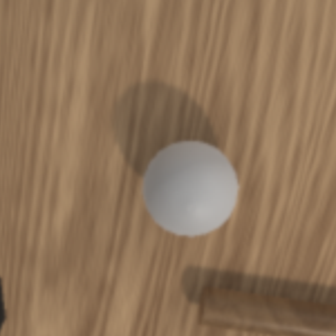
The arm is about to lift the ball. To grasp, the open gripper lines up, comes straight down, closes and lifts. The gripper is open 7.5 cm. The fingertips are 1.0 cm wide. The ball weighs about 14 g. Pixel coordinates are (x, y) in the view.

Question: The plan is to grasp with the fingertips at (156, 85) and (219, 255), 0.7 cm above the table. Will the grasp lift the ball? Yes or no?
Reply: Yes
